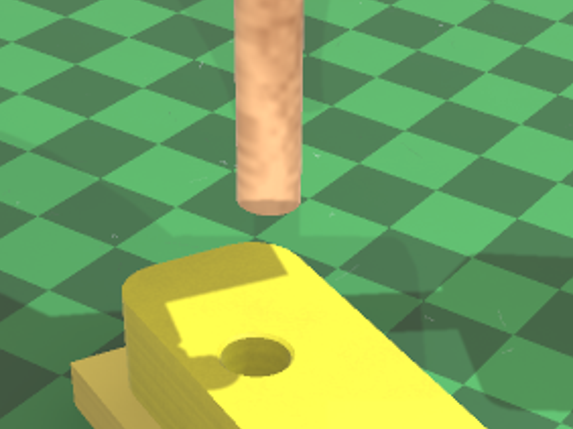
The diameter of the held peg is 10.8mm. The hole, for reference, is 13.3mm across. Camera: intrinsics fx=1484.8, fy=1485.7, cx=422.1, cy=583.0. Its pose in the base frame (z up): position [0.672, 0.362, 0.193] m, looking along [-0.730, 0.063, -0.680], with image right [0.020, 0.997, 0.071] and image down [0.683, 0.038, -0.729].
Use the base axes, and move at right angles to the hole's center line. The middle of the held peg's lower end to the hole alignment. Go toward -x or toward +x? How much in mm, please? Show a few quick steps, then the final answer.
Move to the right ≈ -2.4 mm, along [-0.06, 1.00, 0.00]
Move away from the viewer ≈ 3.9 mm, along [-1.00, -0.06, 0.00]
x: -2.4 × -0.06 + 3.9 × -1.0 = -3.8 mm
Answer: -x, 3.8 mm

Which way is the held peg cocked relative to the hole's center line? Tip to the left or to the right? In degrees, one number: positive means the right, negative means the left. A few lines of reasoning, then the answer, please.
Tip at [268, 199]
30 mm back along its center line: [268, 25]
If it were straight, that would be at [268, 25]
The difference has a component of 0.0 px to the right
At about 6.43 px/mm, that's 0.0 / 6.43 = 0.0 mm
Its top leans asin(0.0 / 30) = 0° that way
Answer: 0

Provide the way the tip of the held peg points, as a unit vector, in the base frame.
[0.00, 0.00, -1.00]

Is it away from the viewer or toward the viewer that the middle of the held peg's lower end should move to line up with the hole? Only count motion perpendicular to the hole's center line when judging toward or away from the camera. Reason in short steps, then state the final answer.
Tip at [268, 199], hole at [255, 354]
Gap along the axis ≈ 34.2 mm
Pushed straight in, it lands at [268, 366]
Its miss has a component of 12.0 px toward the viewer
Scale that way ≈ 3.08 px/mm
Offset = 12.0 / 3.08 = 3.9 mm
Answer: Away

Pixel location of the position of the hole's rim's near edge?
[255, 374]

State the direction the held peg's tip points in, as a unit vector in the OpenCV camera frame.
[-0.07, 0.73, 0.68]
